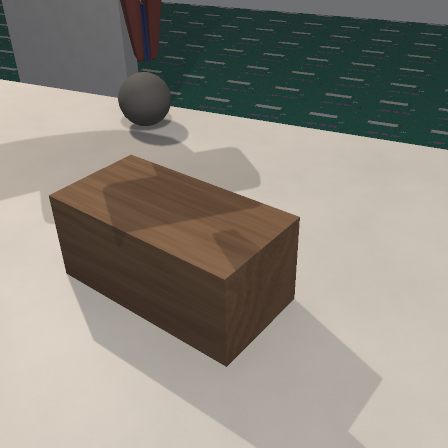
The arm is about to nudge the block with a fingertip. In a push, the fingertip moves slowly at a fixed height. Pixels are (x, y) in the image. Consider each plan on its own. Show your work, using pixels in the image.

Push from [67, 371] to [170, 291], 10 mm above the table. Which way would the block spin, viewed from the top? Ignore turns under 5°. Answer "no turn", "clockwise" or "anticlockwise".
Center of mass: [172, 247]
Looking along the push, its line passes 9 mm right of the center of mass.
Pushing on the right turns it counterclockwise.
Answer: anticlockwise

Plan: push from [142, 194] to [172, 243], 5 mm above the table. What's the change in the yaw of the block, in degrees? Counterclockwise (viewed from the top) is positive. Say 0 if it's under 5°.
Center of mass: [172, 247]
Looking along the push, its line passes 9 mm left of the center of mass.
The fingertip meets that side 61° from head-on, so it slides along it, and the force ends up right of the center of mass.
That turns it counterclockwise.
Answer: 15

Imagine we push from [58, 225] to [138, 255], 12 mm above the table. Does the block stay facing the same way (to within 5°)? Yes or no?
Center of mass: [172, 247]
Looking along the push, its line passes 1 mm right of the center of mass.
That leaves almost no lever to turn it.
Answer: Yes

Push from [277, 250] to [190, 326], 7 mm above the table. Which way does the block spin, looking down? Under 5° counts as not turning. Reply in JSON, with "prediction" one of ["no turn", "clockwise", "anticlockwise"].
Center of mass: [172, 247]
Looking along the push, its line passes 31 mm left of the center of mass.
Pushing on the left turns it clockwise.
Answer: {"prediction": "clockwise"}

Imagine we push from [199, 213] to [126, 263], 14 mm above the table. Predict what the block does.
Center of mass: [172, 247]
Looking along the push, its line passes 22 mm right of the center of mass.
Pushing on the right turns it counterclockwise.
Answer: It slides, and turns counterclockwise by about 40° (seen from above).

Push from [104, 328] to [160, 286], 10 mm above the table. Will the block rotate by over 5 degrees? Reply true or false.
Center of mass: [172, 247]
Looking along the push, its line passes 2 mm right of the center of mass.
That leaves almost no lever to turn it.
Answer: false

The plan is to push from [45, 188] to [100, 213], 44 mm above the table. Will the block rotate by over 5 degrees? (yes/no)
Center of mass: [172, 247]
Looking along the push, its line passes 18 mm right of the center of mass.
Pushing on the right turns it counterclockwise.
Answer: yes

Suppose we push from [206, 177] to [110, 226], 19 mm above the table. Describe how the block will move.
Center of mass: [172, 247]
Looking along the push, its line passes 50 mm right of the center of mass.
Pushing on the right turns it counterclockwise.
Answer: It slides, and turns counterclockwise by about 25° (seen from above).
